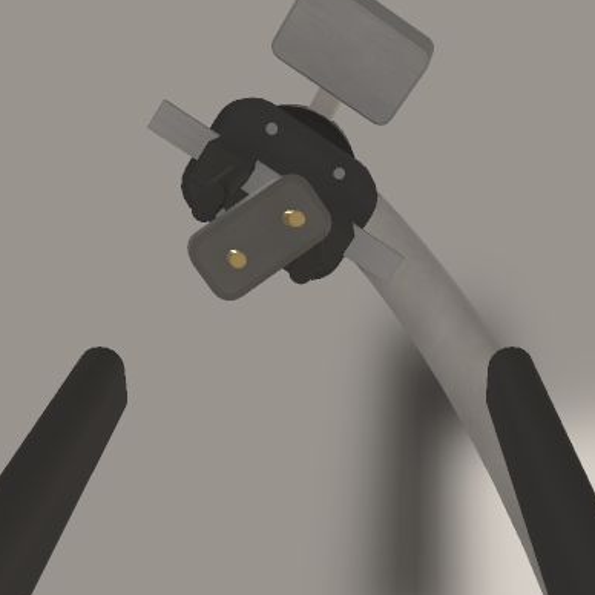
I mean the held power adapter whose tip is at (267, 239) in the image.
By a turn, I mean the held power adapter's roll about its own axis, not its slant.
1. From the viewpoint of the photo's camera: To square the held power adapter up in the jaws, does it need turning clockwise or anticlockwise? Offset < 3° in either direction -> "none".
anticlockwise
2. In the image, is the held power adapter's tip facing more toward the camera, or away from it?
toward
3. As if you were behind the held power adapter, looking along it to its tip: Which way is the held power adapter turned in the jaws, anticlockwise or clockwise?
anticlockwise
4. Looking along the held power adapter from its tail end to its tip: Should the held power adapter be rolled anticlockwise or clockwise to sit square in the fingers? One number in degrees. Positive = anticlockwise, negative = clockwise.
-22.2
